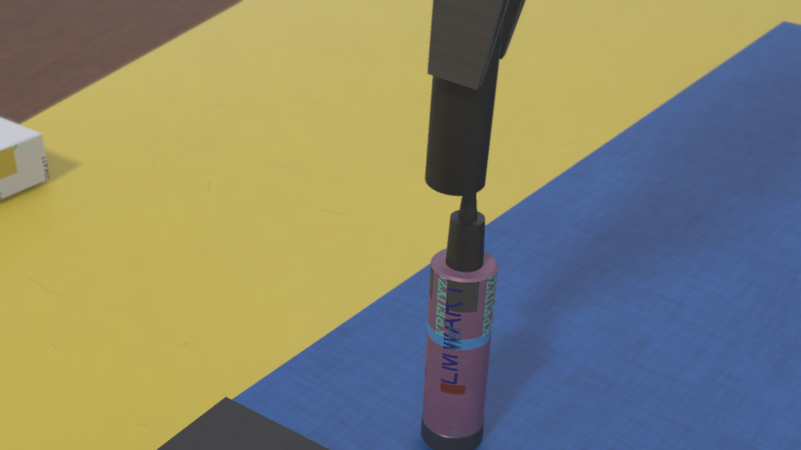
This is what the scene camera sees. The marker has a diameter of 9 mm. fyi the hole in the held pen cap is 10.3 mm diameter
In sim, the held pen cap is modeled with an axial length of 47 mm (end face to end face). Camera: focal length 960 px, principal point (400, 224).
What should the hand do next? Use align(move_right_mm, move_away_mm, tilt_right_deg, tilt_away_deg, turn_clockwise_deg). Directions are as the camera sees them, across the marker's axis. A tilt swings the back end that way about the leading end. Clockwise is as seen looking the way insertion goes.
align(3.5, -1.1, -2, 2, 0)
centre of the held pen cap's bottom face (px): (454, 181)
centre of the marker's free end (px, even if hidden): (470, 186)
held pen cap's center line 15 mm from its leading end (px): (460, 121)
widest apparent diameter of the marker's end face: 12 px
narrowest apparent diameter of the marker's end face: 5 px
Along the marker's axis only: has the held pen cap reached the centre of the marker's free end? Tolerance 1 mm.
yes
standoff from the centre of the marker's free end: 0 mm
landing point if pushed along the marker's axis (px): (454, 183)
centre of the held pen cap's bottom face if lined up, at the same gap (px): (470, 184)
